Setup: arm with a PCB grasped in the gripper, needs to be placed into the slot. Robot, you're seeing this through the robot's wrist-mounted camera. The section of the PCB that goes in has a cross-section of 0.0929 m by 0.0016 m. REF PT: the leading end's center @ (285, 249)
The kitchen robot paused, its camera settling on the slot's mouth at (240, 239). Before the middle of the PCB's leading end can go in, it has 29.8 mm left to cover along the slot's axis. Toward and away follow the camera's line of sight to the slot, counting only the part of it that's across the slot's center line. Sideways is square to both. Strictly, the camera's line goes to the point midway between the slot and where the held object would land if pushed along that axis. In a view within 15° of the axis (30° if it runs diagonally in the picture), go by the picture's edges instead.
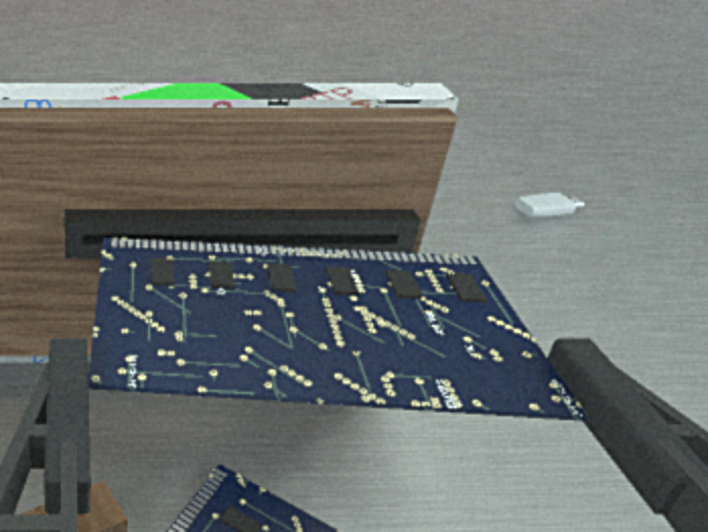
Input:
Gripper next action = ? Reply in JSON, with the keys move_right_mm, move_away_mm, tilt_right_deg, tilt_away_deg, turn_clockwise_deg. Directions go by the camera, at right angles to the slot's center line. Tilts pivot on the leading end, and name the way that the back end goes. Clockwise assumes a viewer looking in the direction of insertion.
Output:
{"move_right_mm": -10.6, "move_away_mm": 13.4, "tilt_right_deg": 4, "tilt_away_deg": 4, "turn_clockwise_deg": 0}
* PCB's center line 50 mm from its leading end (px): (325, 384)
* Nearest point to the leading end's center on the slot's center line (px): (261, 300)
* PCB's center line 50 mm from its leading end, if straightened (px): (347, 390)
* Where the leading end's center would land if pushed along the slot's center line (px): (260, 191)
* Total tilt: 6 deg
